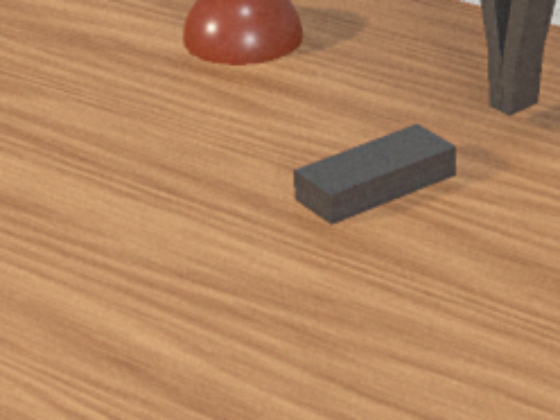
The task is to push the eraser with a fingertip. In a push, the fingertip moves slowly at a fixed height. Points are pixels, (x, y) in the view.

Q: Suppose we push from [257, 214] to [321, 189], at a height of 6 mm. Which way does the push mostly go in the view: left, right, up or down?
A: right

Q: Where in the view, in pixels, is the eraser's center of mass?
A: [375, 172]

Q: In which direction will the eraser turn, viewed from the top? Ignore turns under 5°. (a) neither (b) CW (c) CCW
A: a
